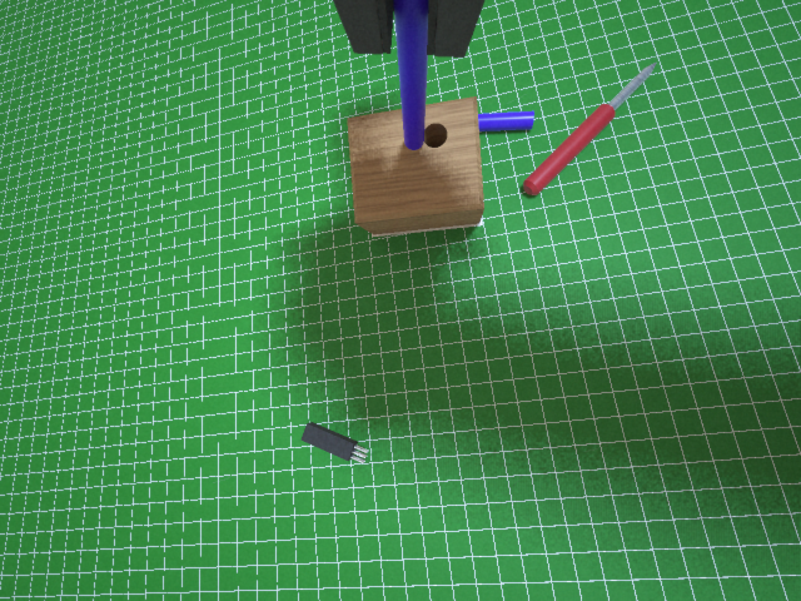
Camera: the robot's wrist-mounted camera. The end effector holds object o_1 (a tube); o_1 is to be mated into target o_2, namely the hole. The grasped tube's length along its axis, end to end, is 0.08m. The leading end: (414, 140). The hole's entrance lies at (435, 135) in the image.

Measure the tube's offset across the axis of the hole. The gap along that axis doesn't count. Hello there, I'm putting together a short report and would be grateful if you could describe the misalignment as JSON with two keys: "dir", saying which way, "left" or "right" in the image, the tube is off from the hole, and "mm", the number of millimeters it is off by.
{"dir": "left", "mm": 9}
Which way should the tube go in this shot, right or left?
It should go right.
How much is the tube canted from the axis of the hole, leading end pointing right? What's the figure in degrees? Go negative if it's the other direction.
-8
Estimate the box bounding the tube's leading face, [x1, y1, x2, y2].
[404, 130, 424, 150]
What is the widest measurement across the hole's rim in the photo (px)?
26 px
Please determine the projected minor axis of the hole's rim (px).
23 px
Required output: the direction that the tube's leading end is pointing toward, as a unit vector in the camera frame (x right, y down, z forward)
[0.05, 0.01, 1.00]
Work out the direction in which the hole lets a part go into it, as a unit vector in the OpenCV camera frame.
[0.17, -0.03, 0.98]
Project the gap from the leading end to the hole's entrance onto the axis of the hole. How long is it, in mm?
2 mm
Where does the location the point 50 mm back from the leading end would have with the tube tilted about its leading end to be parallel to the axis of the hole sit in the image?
(392, 69)
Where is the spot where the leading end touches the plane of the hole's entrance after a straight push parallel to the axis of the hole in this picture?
(414, 141)
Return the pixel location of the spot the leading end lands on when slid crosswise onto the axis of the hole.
(434, 133)
